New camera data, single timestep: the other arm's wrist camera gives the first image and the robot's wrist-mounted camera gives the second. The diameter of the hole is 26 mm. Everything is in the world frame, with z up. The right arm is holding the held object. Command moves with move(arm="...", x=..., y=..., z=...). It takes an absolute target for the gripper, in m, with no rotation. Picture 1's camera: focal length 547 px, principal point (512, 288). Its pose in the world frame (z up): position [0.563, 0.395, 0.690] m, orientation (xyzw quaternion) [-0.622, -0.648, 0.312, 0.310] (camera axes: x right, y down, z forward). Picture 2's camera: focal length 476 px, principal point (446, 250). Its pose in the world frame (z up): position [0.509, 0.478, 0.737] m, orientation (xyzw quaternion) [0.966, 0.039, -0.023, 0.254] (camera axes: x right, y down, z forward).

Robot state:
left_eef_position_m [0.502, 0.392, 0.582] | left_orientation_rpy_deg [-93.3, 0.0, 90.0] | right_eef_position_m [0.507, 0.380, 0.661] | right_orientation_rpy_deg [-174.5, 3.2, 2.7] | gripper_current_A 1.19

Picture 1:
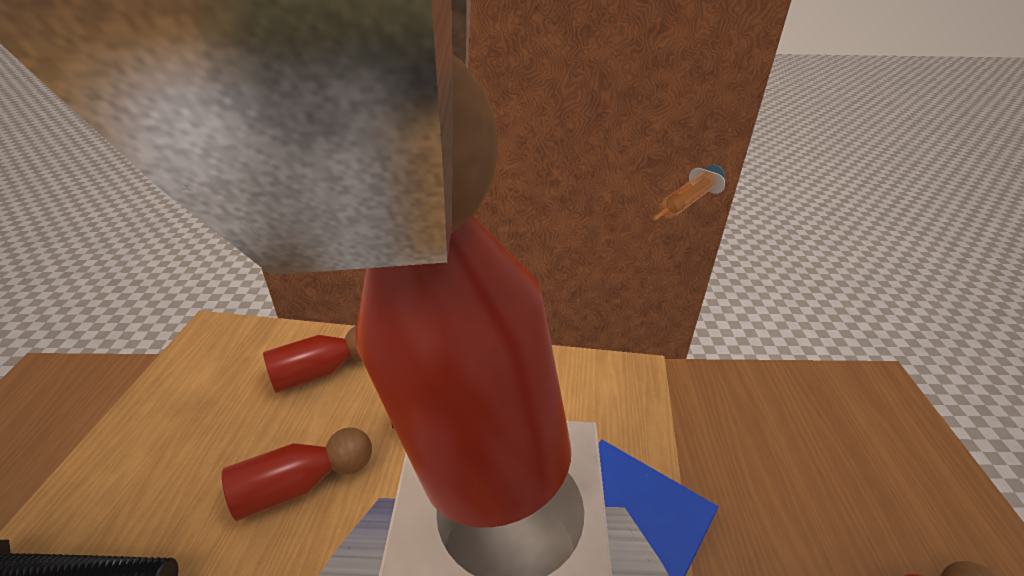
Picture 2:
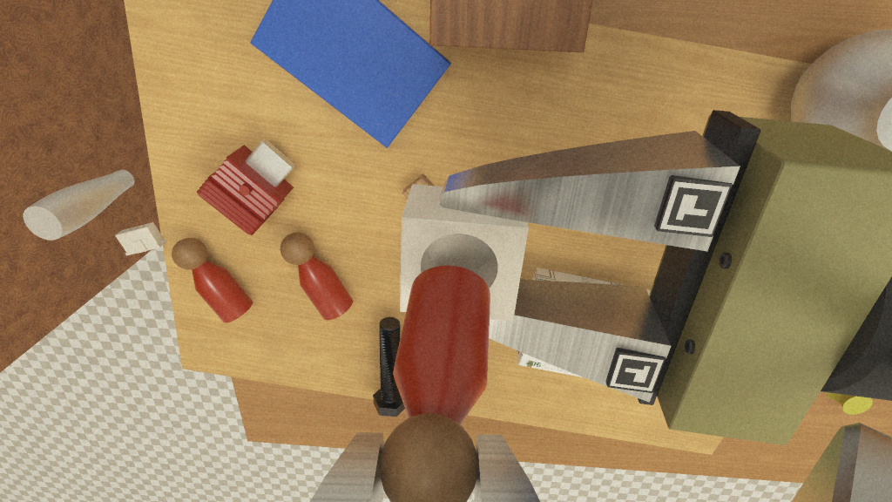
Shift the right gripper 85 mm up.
move(arm="right", x=0.507, y=0.380, z=0.746)
